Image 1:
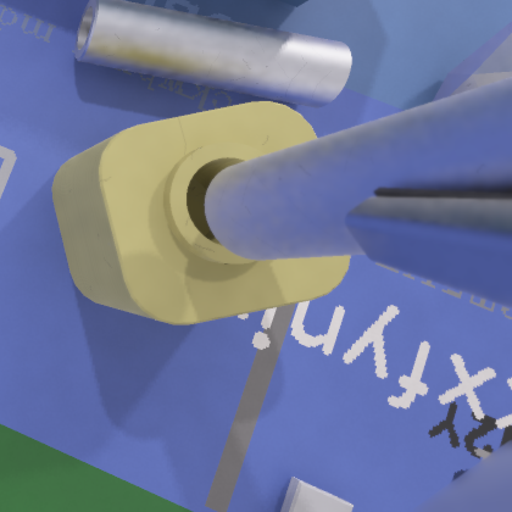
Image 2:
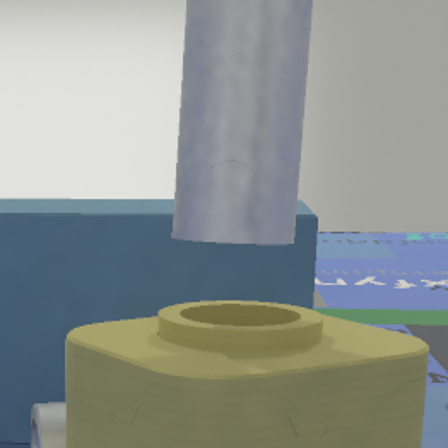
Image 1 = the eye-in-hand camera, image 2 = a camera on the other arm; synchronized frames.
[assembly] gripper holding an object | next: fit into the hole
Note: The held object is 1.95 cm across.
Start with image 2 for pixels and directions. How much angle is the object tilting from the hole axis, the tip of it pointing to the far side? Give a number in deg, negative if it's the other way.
-4
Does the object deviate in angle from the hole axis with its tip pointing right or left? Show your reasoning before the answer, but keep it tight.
Tip at (232, 240)
30 mm back along its center line: (245, 48)
If it were straight, that would be at (240, 48)
The difference has a component of 5.8 px right
At about 6.47 px/mm, that's 5.8 / 6.47 = 0.9 mm
Its back end leans asin(0.9 / 30) = 2° that way, so its tip points left
Answer: left
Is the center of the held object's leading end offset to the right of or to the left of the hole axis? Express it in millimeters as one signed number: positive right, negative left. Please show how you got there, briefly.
Tip at (232, 240), hole at (239, 314)
Gap along the axis ≈ 12.9 mm
Pushed straight in, it lands at (229, 318)
Its miss has a component of 10.3 px left
Scale that way ≈ 6.12 px/mm
Offset = 10.3 / 6.12 = 1.7 mm
Answer: -1.7
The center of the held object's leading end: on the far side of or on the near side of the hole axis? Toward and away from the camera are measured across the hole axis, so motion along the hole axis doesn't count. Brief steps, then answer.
Image 2: tip at (232, 240), hole at (239, 314)
Image 1: tip at (252, 210), hole at (232, 202)
Let g be the gap along the axis, d the offset away from image 2's camera, and s the offset to the right in image 2
s ≈ -1.7 mm
In image 2 it looks 12.0 mm out along the axis: 0.98 g + 0.18 d = 12.0
In image 1 it looks 2.2 mm across the axis (down is positive): -0.83 d + 0.56 s = 2.2
Solving: g = 12.9 mm, d = -3.8 mm
Answer: near side
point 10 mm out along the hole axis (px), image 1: (259, 198)
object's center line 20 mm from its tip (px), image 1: (330, 196)
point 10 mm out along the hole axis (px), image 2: (242, 254)
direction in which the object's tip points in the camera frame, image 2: [-0.04, 0.98, 0.18]
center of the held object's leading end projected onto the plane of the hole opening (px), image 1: (218, 214)
